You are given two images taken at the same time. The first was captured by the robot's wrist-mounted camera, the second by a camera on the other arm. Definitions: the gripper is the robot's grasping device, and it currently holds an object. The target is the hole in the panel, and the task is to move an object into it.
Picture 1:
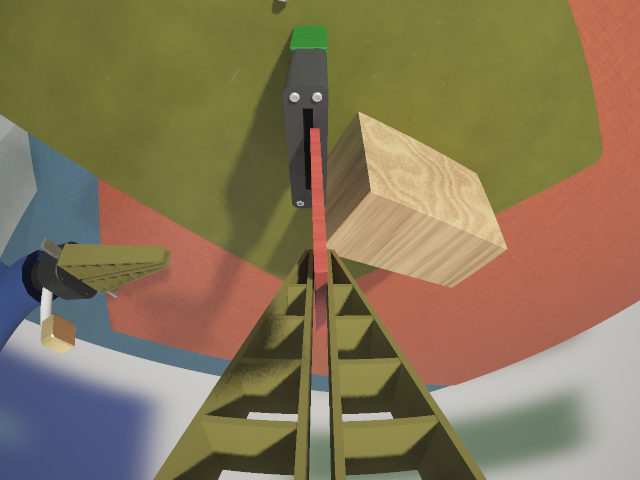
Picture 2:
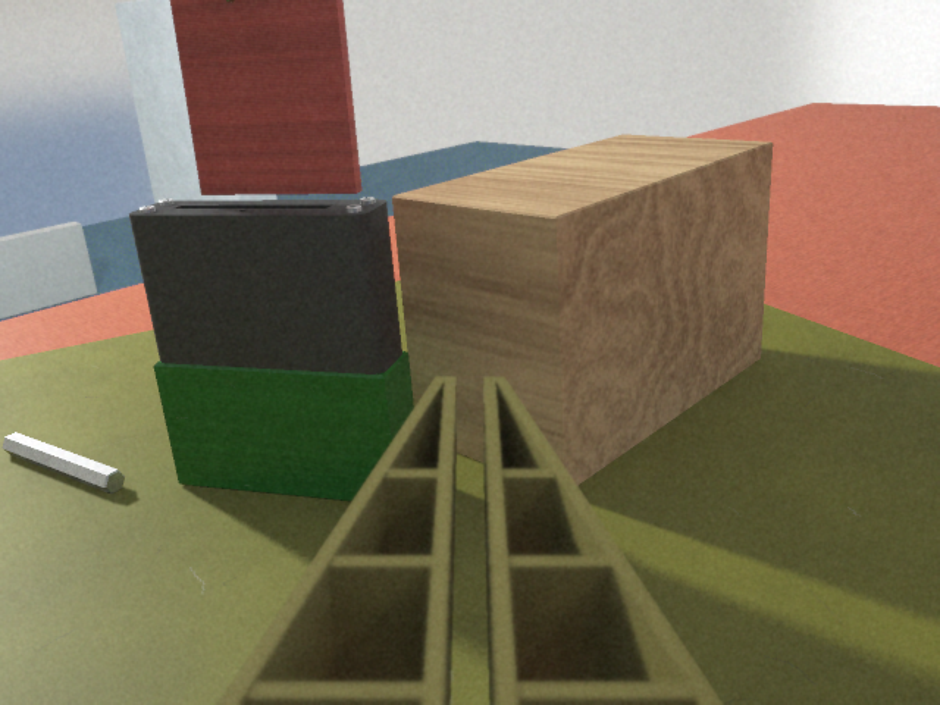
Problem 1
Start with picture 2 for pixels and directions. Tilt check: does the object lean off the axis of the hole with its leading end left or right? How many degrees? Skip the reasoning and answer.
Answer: Left, 1°
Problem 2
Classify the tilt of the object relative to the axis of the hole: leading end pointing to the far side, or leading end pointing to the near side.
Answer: Near side
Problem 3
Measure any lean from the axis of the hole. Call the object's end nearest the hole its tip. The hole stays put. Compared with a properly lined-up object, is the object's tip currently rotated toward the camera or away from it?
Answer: The tip is rotated 2° toward the camera.
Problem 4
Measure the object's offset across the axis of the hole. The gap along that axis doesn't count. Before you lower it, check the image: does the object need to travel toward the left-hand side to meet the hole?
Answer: Yes
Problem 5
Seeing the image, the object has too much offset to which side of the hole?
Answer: The right
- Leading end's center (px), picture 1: (315, 169)
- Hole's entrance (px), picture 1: (308, 152)
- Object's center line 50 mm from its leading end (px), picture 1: (318, 247)
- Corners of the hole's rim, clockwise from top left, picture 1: (302, 108), (313, 108), (314, 189), (305, 189)
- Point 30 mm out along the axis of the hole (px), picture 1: (307, 193)
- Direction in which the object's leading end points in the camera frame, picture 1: [-0.04, -0.80, 0.60]
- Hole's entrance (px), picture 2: (251, 206)
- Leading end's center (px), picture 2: (280, 193)
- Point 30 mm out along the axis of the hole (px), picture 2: (235, 106)
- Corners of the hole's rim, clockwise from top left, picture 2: (172, 208), (180, 205), (333, 204), (326, 208)
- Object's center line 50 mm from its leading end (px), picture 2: (257, 19)
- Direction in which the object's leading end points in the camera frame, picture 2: [0.06, 0.94, 0.34]
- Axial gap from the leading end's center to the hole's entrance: 3.4 mm
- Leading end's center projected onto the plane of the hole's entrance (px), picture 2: (281, 204)
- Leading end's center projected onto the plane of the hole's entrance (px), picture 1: (315, 165)
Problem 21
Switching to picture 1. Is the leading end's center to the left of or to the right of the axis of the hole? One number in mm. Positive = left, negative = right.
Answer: -3.5
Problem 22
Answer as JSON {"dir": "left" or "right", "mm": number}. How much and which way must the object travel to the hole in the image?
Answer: {"dir": "left", "mm": 3.5}
